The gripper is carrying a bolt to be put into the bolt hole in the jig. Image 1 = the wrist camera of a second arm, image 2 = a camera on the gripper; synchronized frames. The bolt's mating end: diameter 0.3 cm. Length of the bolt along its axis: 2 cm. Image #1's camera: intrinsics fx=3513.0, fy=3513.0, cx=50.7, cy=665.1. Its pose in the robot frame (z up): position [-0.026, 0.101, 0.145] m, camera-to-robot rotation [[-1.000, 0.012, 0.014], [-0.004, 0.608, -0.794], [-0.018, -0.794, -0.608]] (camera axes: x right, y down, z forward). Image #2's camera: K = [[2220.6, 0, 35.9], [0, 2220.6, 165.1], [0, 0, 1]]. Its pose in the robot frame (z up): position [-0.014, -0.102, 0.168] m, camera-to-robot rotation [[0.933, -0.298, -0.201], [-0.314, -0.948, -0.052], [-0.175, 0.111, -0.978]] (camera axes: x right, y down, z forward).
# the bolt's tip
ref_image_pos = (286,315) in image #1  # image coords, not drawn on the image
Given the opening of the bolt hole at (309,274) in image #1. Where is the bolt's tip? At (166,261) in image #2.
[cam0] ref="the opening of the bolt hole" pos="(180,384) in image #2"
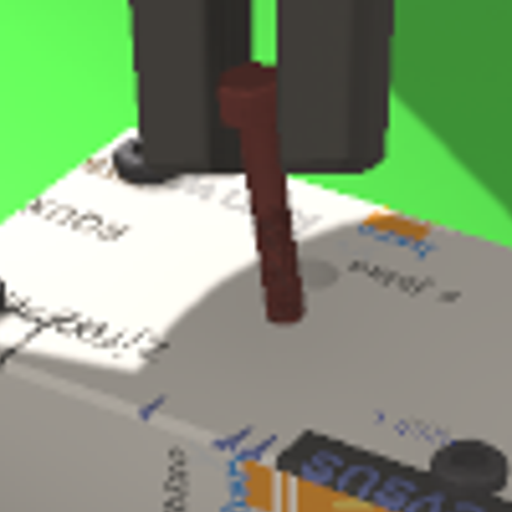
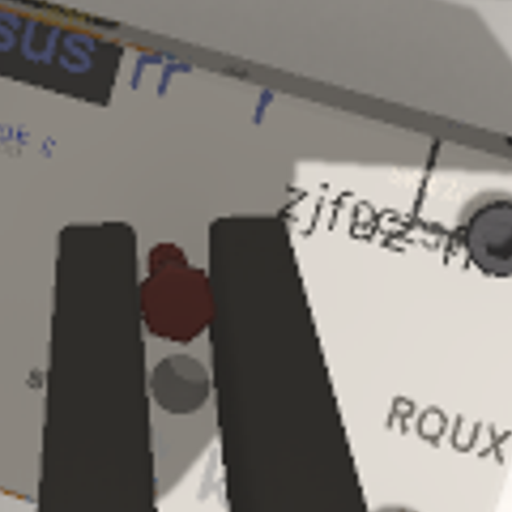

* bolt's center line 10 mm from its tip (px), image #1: (268,196)
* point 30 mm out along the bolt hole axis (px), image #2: (125,485)
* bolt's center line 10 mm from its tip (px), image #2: (171,282)
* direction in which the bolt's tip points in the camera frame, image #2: [0.02, -0.10, 0.99]
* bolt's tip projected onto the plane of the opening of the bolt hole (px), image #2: (169,257)
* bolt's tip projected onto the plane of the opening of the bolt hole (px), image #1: (286,339)

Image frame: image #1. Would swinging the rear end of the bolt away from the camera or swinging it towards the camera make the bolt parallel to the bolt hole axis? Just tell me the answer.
towards

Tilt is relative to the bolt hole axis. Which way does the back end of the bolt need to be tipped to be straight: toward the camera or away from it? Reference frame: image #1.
The back end needs to be tipped toward the camera.

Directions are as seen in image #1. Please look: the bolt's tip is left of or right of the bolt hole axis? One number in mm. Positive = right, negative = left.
-2

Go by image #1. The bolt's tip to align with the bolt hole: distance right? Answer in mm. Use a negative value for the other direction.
2

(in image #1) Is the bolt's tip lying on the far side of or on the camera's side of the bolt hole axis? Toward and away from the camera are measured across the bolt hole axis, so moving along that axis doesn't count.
camera's side

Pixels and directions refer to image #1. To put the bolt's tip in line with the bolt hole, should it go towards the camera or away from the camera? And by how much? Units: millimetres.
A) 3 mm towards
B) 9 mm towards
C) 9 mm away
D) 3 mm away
C
